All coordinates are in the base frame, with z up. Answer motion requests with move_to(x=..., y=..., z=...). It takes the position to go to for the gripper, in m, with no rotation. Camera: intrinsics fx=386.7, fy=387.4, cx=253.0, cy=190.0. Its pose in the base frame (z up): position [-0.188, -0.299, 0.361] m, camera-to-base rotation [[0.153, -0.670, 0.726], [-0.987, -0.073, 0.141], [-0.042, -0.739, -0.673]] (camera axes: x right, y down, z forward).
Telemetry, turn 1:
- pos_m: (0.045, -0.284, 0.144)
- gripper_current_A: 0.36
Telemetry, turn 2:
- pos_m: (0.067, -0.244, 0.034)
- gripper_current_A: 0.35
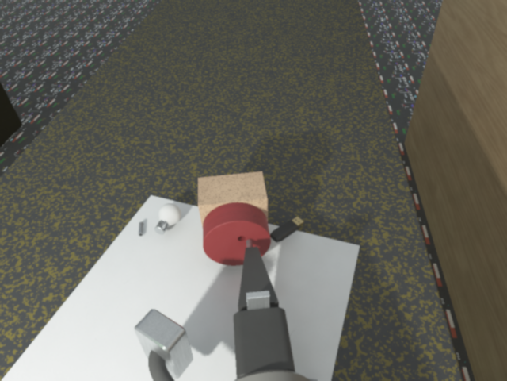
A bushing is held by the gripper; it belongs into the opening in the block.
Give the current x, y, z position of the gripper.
(0.067, -0.244, 0.034)
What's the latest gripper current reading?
0.35 A
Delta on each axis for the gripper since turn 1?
(0.022, 0.040, -0.110)
